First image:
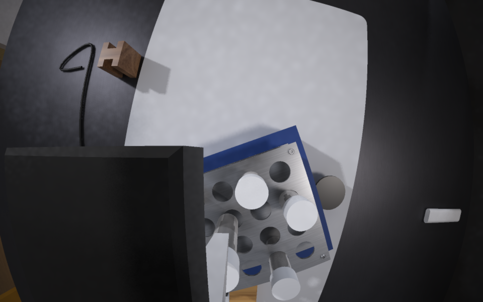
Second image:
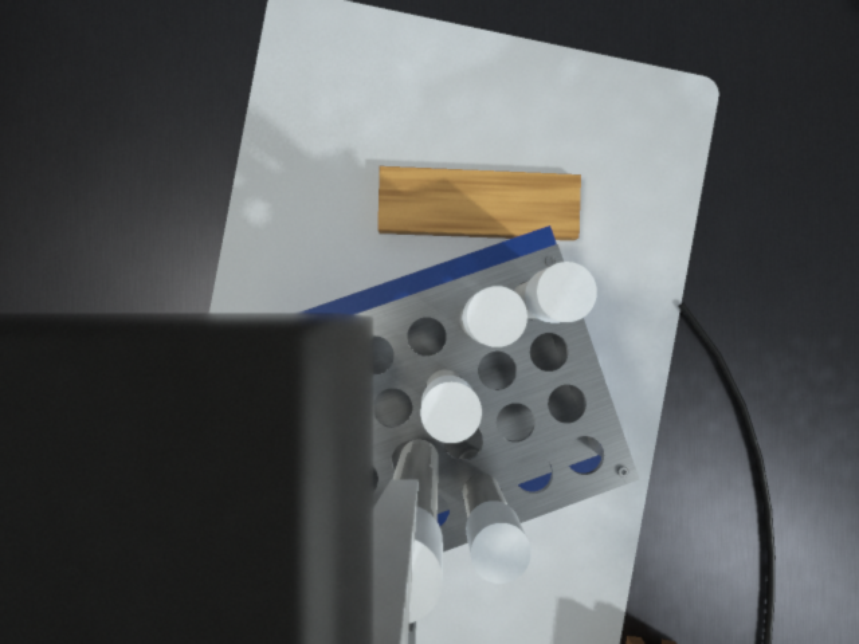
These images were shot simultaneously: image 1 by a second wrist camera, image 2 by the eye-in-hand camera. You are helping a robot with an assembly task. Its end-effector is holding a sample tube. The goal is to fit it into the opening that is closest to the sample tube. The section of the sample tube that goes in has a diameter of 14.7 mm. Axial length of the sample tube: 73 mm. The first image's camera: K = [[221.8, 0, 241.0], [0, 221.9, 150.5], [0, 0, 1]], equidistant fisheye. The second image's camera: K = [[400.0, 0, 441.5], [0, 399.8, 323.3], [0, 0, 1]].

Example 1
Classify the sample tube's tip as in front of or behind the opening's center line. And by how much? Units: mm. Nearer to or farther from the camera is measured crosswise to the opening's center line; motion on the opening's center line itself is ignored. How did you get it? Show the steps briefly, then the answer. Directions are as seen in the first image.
The first image: tip at (227, 222), opening at (232, 219)
The second image: tip at (419, 457), opening at (411, 460)
Let g be the gap along the axis, d the offset away from the first image's camera, and s the offset to the right in the first image
s ≈ -2.6 mm
In the first image it looks 3.1 mm out along the axis: 0.31 g + 0.95 d + 0.02 s = 3.1
In the second image it looks -1.2 mm out along the axis: 0.33 g - 0.94 d - 0.13 s = -1.2
Solving: g = 2.5 mm, d = 2.5 mm
Answer: 2.5 mm behind
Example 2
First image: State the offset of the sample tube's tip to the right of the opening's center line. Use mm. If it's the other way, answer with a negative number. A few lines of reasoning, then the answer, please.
Tip at (227, 222), opening at (232, 219)
Gap along the axis ≈ 2.4 mm
Pushed straight in, it lands at (228, 221)
Its miss has a component of 3.6 px to the left
Scale that way ≈ 1.38 px/mm
Offset = 3.6 / 1.38 = 2.6 mm
Answer: -2.6
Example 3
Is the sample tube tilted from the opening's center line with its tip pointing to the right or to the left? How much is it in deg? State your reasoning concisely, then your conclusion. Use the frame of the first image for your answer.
Tip at (227, 222)
10 mm back along its center line: (227, 227)
If it were straight, that would be at (226, 227)
The difference has a component of 0.5 px to the right
At about 1.48 px/mm, that's 0.5 / 1.48 = 0.3 mm
Its back end leans asin(0.3 / 10) = 2° that way, so its tip points to the left
Answer: 2° left
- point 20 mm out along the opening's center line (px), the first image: (230, 228)
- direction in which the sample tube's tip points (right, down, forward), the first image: [0.00, 0.00, 1.00]
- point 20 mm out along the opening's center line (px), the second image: (408, 480)
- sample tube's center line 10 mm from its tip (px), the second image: (417, 467)
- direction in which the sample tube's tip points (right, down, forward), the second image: [0.00, 0.00, 1.00]
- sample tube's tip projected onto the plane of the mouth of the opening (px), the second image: (419, 455)
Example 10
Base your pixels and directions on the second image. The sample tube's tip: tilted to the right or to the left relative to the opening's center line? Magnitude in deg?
2° right
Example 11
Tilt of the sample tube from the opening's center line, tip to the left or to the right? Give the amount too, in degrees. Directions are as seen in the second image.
2° right
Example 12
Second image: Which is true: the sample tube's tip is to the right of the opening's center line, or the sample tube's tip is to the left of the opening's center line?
right
